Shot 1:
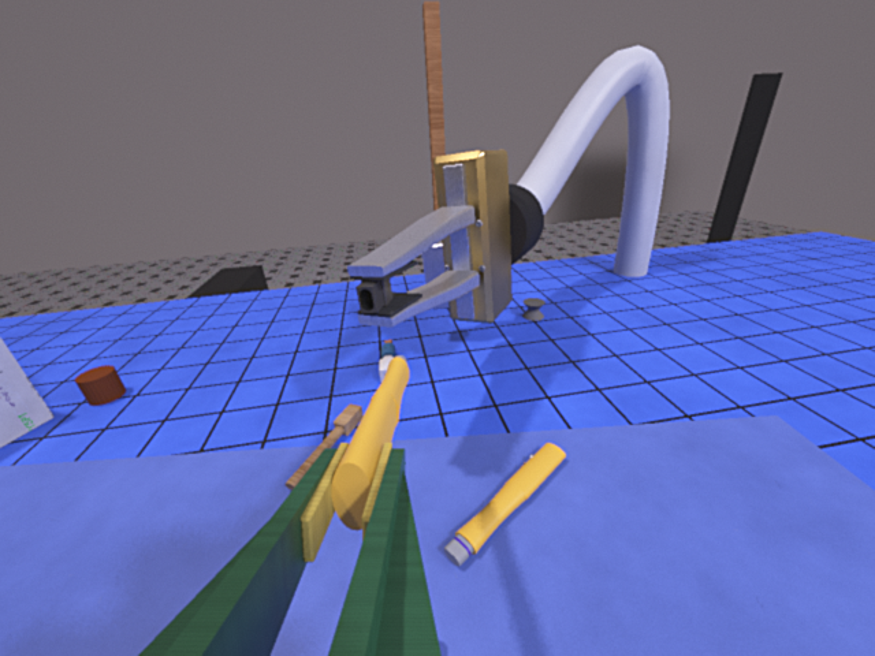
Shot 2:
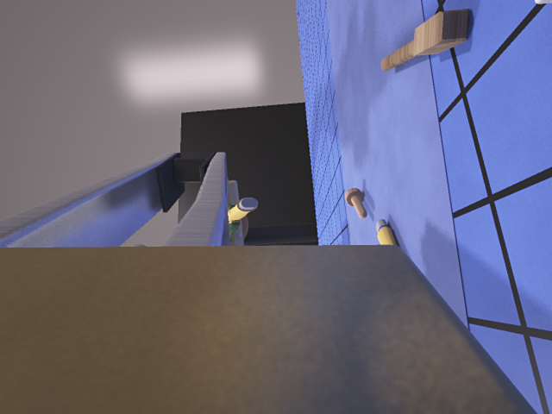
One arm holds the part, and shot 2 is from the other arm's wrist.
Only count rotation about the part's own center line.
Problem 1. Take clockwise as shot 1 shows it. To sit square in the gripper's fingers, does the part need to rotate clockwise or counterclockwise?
Clockwise
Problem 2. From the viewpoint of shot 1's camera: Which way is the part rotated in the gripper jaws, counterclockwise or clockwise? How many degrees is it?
Counterclockwise, 6 degrees
